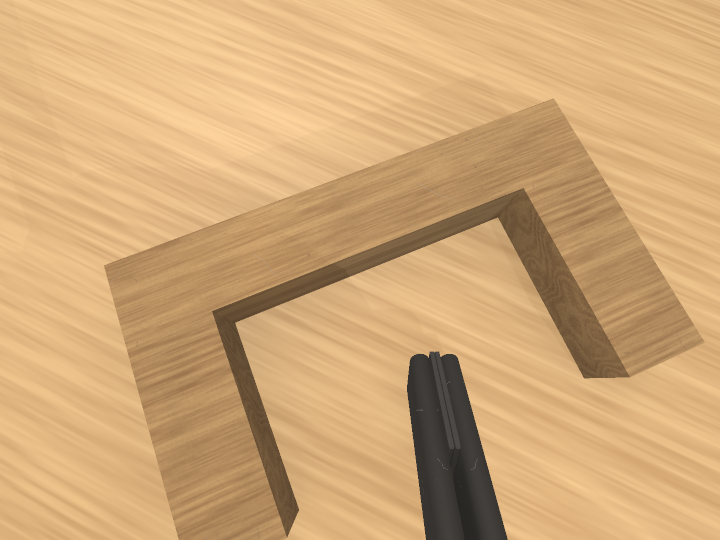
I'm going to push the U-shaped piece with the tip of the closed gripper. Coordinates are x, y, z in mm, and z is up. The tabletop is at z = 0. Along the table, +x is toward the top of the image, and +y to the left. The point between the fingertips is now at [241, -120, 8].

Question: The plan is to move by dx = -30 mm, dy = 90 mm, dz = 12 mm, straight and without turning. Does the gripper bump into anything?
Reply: Yes
